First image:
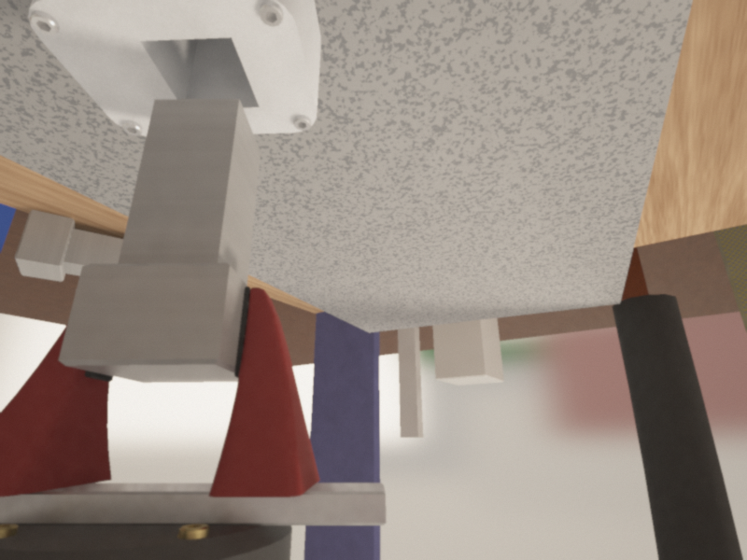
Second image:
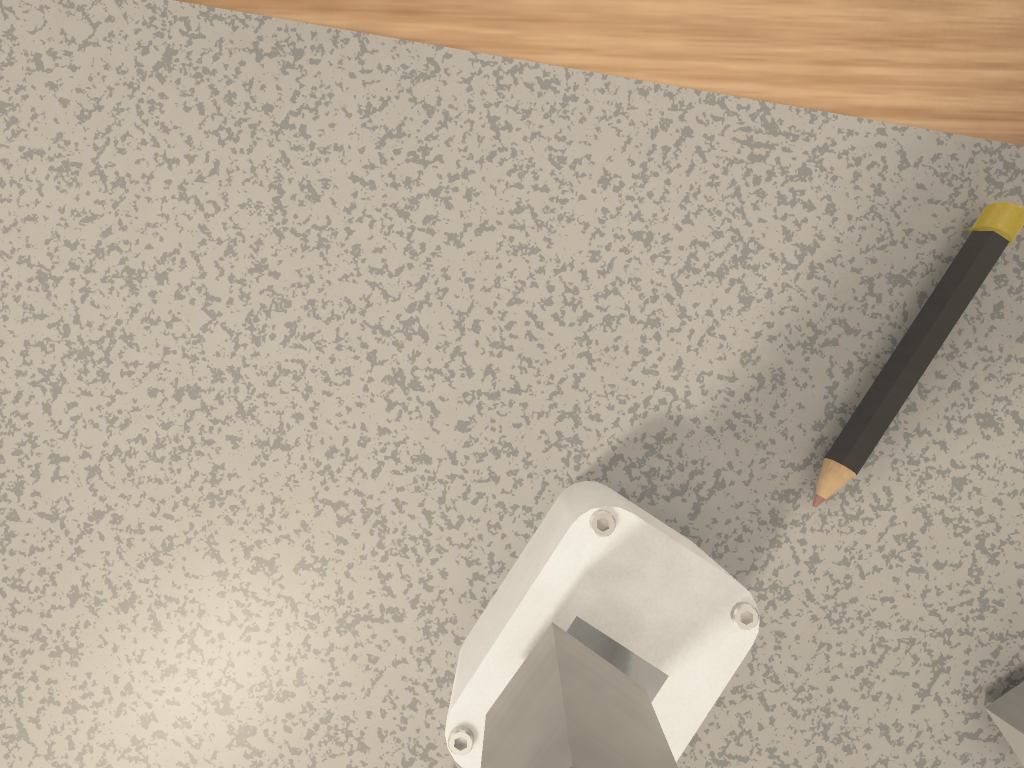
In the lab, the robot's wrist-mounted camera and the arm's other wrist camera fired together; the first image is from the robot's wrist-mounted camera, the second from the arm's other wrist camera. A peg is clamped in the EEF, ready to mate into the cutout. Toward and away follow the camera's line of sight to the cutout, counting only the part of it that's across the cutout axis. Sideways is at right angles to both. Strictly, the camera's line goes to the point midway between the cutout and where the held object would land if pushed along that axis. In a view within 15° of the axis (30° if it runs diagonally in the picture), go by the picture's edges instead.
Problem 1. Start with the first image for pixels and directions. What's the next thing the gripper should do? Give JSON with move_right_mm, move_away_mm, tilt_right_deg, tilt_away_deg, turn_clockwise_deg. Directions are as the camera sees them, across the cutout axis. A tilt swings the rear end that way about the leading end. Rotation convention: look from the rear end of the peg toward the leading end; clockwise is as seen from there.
{"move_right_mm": -4.4, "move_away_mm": -7.3, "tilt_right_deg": -1, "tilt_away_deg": 0, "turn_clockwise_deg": -2}

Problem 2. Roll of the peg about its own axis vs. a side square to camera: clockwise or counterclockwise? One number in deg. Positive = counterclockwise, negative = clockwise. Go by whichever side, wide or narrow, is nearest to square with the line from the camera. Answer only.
25

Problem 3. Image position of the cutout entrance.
(205, 77)

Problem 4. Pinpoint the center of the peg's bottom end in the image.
(212, 128)

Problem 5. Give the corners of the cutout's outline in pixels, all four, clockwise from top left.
(139, 41), (231, 37), (259, 107), (183, 109)

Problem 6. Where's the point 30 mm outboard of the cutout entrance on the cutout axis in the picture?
(188, 162)

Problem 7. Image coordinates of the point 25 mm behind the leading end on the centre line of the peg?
(201, 199)

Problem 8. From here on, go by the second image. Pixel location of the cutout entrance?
(592, 692)

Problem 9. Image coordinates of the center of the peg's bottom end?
(565, 701)

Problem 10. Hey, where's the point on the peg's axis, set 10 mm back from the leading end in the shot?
(570, 732)

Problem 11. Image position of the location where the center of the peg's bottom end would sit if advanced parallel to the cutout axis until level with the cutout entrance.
(560, 672)

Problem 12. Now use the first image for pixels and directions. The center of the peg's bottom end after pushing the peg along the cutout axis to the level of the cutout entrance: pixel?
(217, 99)
